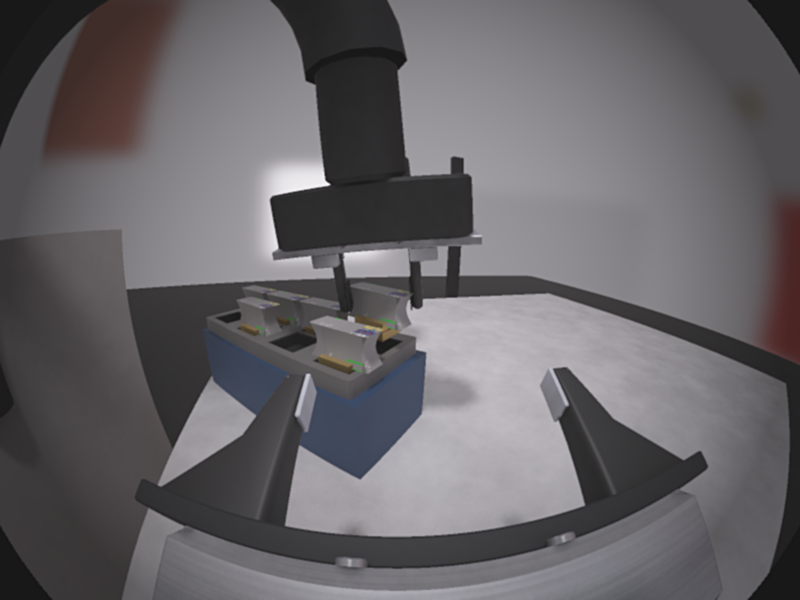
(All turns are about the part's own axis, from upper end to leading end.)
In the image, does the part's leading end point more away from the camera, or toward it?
Away
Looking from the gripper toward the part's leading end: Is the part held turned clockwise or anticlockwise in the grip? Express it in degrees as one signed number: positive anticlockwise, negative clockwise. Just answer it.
-28.3
